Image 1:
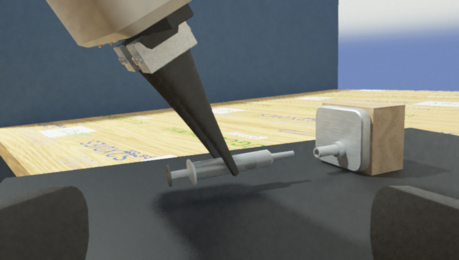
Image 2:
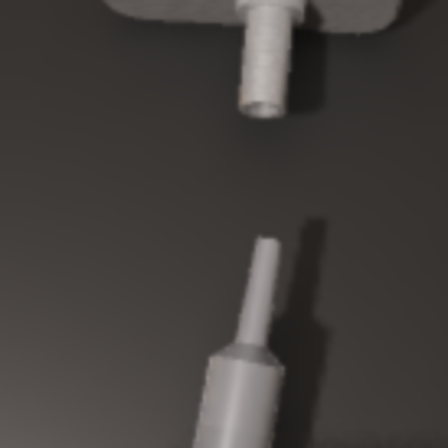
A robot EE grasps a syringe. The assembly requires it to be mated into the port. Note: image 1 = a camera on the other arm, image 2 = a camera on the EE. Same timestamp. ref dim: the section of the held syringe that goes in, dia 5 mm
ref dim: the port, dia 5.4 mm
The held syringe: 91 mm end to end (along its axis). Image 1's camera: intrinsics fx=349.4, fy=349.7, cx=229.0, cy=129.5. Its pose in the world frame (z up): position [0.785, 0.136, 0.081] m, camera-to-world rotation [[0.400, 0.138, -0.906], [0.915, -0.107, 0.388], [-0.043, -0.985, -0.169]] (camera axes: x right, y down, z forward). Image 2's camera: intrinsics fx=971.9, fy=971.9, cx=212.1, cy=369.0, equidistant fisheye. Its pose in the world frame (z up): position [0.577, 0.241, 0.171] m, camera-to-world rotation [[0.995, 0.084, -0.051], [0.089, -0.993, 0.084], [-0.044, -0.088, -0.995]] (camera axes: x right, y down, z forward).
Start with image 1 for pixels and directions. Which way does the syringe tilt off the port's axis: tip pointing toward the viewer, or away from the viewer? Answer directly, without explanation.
toward
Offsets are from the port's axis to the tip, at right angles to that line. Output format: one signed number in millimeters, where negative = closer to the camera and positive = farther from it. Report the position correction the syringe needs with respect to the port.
3.7
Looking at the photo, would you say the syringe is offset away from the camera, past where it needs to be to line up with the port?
No
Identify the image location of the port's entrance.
[316, 152]
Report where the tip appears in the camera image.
[293, 153]
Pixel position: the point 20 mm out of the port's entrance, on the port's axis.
[294, 156]
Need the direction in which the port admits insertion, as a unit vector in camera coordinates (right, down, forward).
[0.92, -0.11, 0.39]
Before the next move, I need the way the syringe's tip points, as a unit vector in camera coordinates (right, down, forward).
[0.95, -0.14, 0.29]
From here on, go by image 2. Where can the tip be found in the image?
[269, 240]
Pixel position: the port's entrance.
[262, 110]
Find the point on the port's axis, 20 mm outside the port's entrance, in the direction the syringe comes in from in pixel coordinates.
[252, 224]
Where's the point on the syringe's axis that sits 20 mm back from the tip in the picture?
[247, 364]
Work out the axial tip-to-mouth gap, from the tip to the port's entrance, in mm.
23.2
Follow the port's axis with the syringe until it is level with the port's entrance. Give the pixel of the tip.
[280, 105]
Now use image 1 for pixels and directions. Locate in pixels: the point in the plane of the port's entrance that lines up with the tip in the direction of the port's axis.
[319, 149]
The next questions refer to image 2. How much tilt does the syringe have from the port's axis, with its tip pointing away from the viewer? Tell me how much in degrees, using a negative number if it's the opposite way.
-3
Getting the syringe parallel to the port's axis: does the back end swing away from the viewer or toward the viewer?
toward
